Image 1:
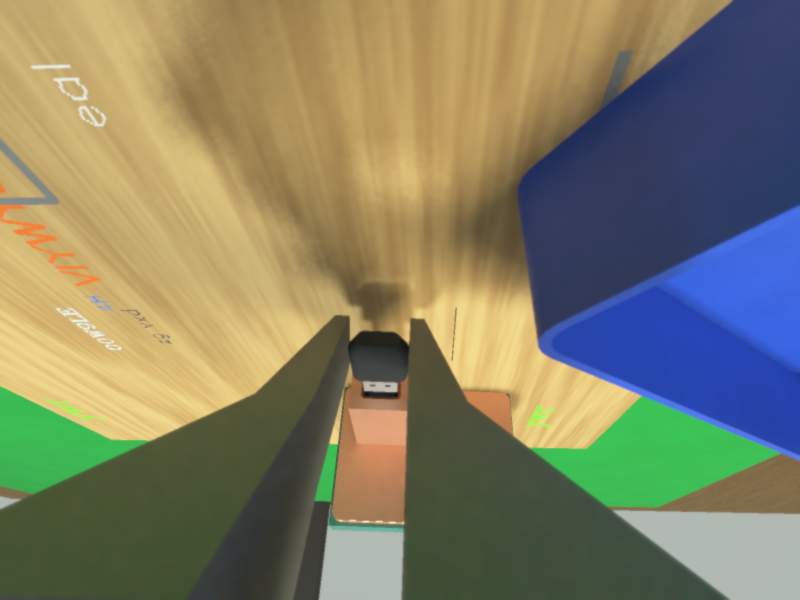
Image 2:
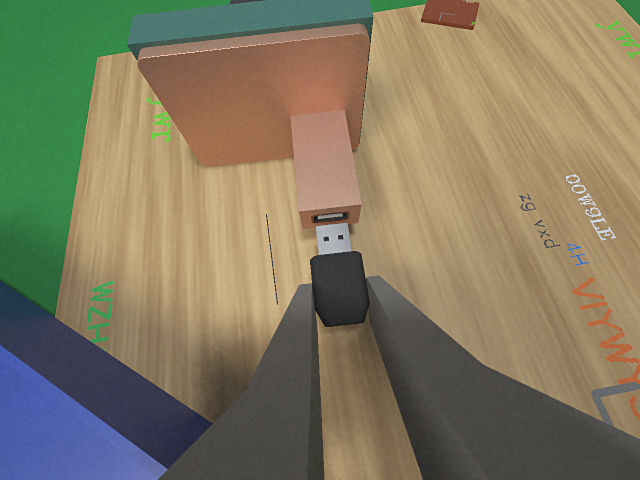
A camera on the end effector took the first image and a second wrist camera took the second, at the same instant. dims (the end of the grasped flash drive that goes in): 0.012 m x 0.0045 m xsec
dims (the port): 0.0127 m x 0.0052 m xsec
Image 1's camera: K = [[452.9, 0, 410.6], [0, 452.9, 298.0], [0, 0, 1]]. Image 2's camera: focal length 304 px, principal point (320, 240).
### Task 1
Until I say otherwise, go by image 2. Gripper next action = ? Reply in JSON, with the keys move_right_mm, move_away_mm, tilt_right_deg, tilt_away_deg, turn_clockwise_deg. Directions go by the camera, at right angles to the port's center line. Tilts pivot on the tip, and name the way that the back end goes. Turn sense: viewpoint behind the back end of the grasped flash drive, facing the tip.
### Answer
{"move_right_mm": 0.0, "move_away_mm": 0.0, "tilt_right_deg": 0, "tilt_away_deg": 0, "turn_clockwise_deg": 0}
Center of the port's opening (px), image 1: (381, 389)
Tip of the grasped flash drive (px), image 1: (381, 385)
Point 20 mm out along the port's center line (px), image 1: (379, 367)
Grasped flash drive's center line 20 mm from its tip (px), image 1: (379, 362)
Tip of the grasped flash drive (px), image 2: (331, 226)
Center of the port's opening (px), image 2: (330, 217)
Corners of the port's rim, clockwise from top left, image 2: (313, 216), (347, 212), (346, 218), (314, 222)
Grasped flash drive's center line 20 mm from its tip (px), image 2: (338, 277)
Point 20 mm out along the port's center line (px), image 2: (336, 267)
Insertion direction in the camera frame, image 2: [-0.10, -0.91, 0.39]
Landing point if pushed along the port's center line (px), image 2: (330, 217)
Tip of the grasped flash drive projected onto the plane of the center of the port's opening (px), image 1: (381, 389)
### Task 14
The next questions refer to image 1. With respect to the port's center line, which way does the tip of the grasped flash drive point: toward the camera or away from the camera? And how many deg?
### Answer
0 degrees
